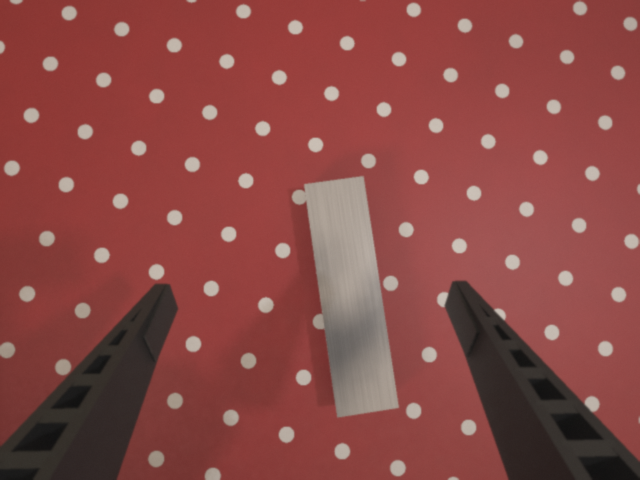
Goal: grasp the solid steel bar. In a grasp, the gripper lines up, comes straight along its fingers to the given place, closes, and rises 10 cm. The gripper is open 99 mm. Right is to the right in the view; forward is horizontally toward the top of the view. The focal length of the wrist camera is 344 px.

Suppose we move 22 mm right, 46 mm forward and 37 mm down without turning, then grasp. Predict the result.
The fingers miss it, and close on air.
